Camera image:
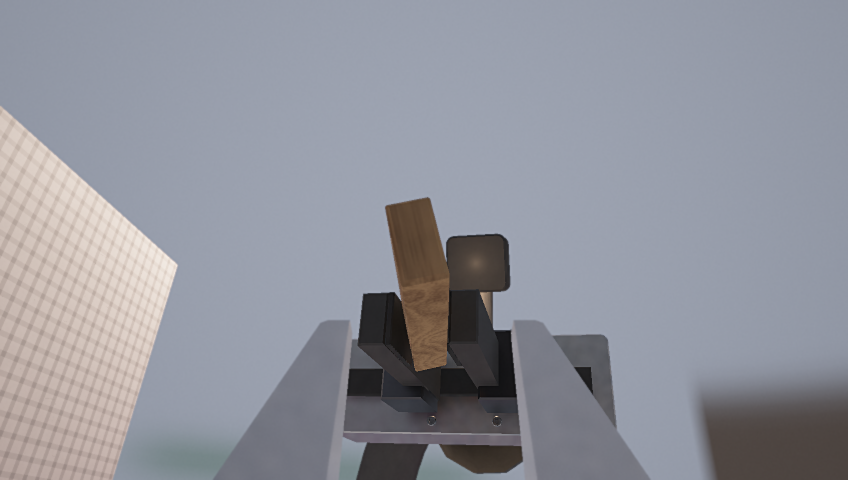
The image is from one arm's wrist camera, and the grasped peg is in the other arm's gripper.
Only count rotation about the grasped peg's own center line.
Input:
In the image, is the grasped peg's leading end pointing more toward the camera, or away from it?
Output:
Toward
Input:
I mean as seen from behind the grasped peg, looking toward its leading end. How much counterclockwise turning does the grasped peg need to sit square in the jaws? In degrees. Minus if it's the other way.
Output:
+15
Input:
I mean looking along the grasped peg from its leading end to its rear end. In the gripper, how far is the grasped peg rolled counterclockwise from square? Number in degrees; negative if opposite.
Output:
+15
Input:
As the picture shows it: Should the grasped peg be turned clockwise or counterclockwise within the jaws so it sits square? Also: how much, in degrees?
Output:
15 degrees clockwise
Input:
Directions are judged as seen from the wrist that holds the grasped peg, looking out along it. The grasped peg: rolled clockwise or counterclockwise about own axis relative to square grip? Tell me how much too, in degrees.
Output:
15 degrees clockwise
